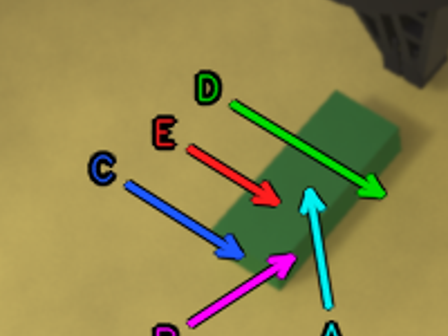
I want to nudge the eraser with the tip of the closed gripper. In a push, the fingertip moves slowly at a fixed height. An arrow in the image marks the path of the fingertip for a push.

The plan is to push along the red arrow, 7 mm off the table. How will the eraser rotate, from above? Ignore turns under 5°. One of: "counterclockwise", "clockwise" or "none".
counterclockwise

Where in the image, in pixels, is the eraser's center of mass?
(308, 188)

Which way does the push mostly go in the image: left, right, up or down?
right

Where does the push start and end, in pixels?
From (190, 149) to (275, 201)
